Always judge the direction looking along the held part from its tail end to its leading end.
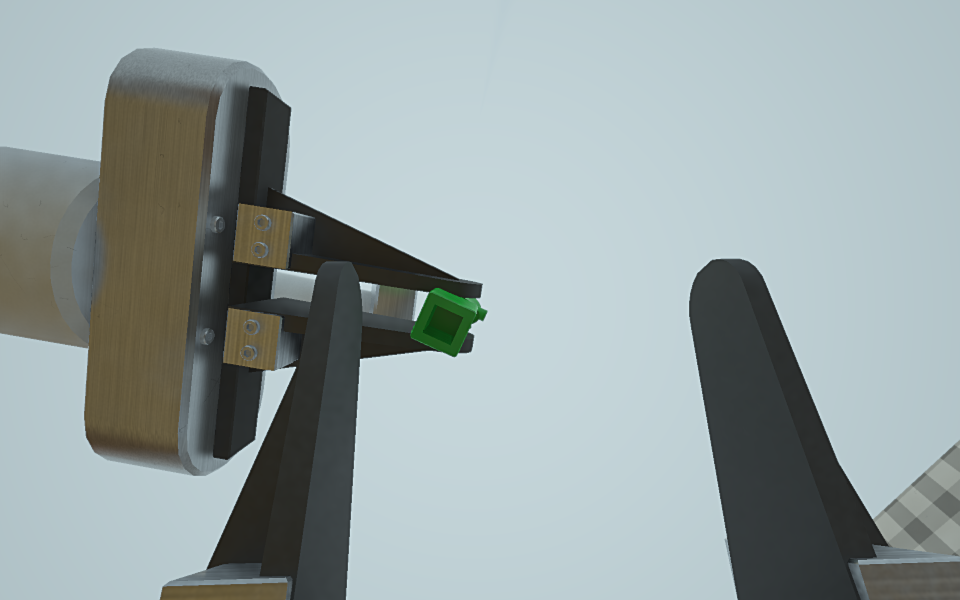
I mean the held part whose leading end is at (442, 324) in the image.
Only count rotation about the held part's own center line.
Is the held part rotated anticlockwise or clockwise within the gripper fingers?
anticlockwise
